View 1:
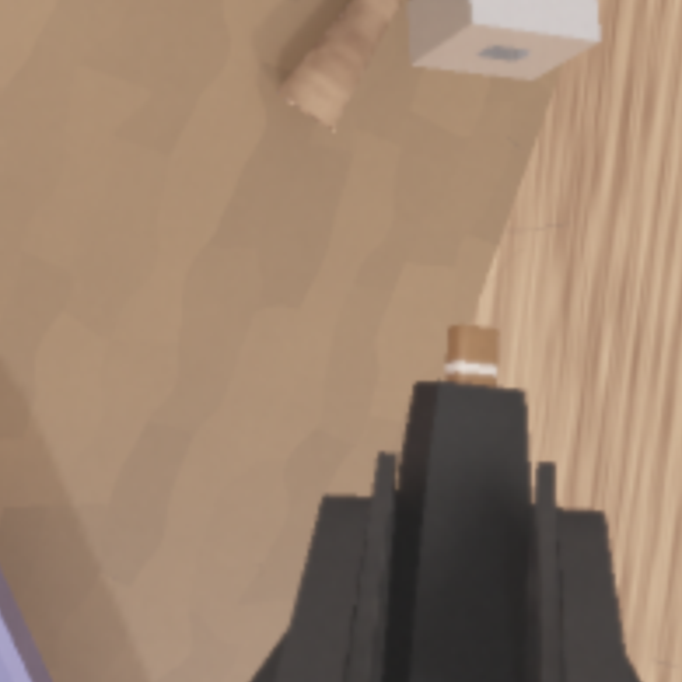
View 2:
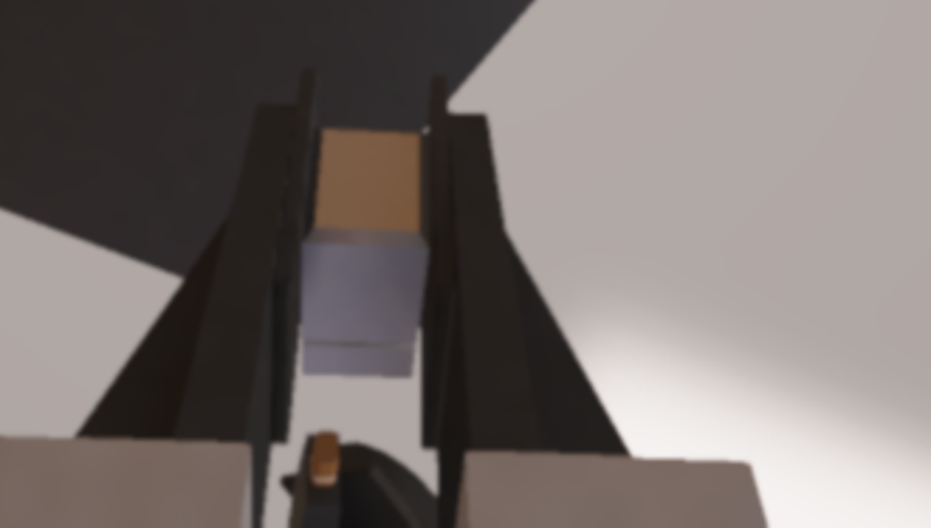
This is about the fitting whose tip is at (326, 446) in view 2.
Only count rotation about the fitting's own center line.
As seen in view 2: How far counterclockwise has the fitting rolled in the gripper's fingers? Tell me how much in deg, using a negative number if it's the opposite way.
+32
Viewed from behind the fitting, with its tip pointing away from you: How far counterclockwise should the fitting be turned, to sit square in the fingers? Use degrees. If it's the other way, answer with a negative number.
+32
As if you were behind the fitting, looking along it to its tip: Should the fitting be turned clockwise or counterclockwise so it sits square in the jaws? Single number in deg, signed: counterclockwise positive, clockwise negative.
+32
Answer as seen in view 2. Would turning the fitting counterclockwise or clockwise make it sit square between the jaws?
Clockwise
